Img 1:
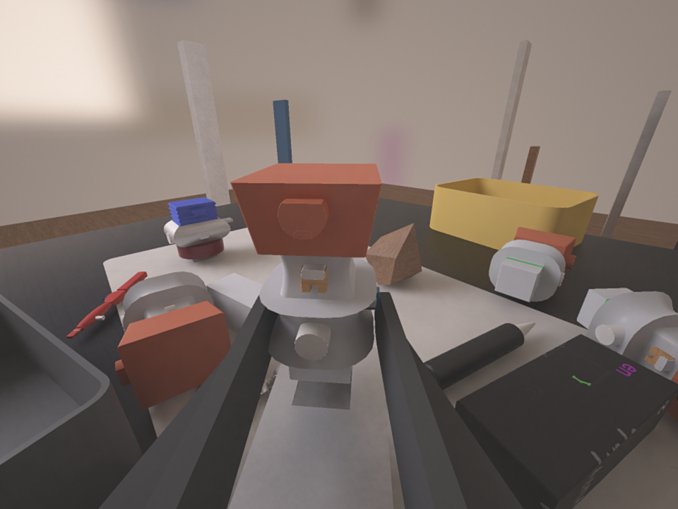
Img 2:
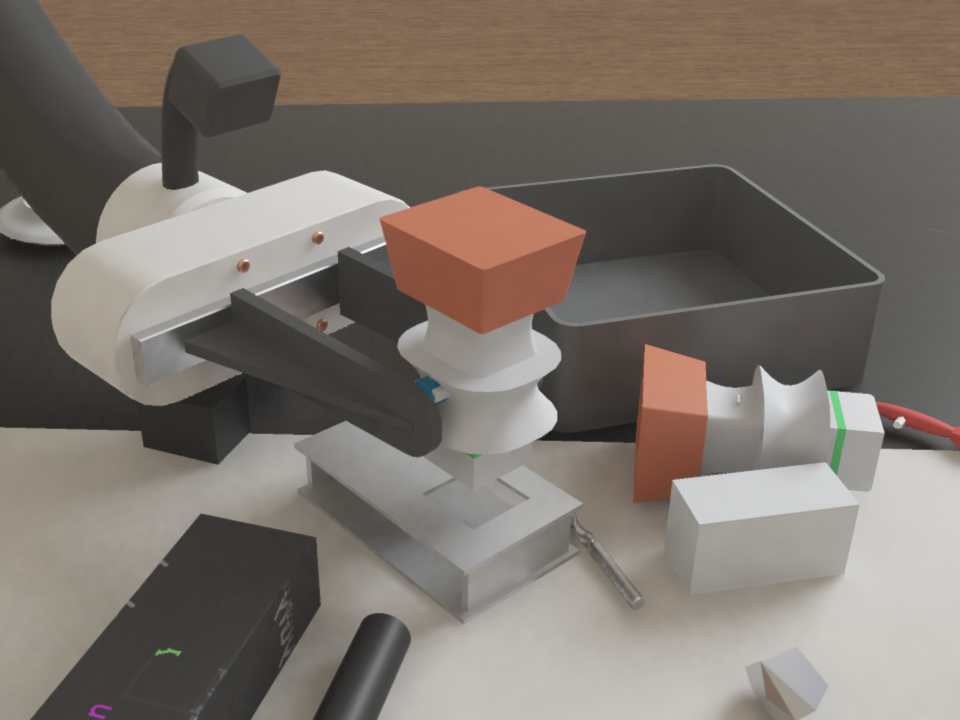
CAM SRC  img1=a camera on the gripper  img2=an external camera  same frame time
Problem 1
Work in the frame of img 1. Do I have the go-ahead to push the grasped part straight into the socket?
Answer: Yes. It's lined up and straight, so push it straight in.
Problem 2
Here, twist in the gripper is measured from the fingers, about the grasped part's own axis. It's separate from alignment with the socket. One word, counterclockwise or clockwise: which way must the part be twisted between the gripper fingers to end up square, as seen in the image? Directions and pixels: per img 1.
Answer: counterclockwise
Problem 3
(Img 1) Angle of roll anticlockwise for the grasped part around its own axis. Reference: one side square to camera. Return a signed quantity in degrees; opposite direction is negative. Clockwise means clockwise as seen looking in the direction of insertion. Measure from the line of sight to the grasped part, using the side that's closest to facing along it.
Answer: -9
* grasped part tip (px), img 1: [324, 360]
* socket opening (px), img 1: [324, 383]
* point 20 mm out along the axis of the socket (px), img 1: [323, 351]
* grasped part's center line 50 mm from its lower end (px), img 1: [320, 262]
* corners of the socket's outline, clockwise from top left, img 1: [303, 361], [352, 364], [349, 409], [291, 405]
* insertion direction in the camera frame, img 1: [0.00, 0.91, 0.41]
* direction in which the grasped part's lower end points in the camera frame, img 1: [0.01, 0.91, 0.41]
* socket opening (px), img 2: [476, 495]
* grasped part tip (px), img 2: [476, 460]
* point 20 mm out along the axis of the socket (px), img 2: [476, 446]
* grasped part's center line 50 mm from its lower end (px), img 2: [479, 328]
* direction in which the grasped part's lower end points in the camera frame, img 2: [-0.02, 0.87, 0.50]
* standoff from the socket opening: 15 mm
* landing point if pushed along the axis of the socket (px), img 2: [475, 496]
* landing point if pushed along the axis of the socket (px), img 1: [324, 383]
